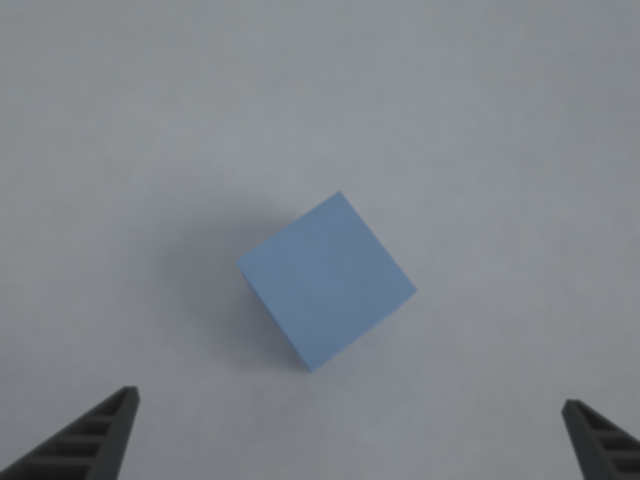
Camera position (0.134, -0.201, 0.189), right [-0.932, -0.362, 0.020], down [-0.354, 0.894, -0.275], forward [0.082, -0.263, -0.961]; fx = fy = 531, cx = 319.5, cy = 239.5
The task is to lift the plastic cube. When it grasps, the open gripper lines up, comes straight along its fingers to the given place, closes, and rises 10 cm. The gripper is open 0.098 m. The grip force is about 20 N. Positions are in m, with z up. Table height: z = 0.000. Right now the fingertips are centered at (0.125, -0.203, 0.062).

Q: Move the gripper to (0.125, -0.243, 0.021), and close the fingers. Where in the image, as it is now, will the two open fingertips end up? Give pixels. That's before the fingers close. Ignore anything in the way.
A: (232, 272) and (534, 282)

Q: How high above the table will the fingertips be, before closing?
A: 0.021 m

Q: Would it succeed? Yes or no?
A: Yes
